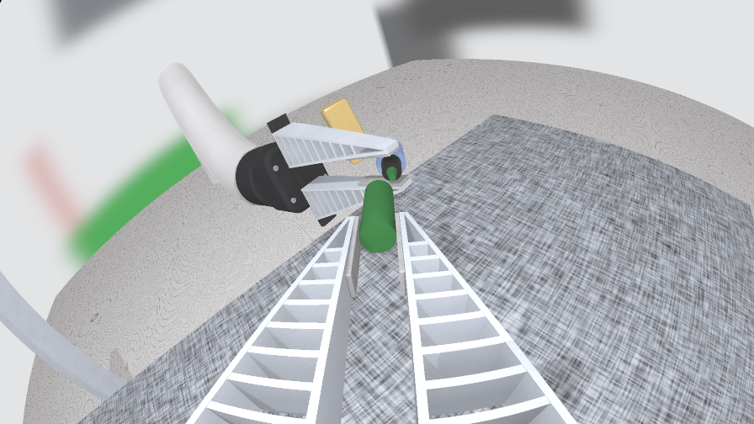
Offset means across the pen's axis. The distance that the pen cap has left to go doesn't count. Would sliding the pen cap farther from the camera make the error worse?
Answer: Yes
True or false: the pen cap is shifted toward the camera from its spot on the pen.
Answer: False
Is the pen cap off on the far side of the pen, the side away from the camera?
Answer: Yes
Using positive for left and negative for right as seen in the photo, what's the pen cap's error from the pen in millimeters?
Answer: +7.8 mm
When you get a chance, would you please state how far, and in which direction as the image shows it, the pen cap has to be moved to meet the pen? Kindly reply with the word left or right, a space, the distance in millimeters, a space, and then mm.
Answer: right 7.8 mm
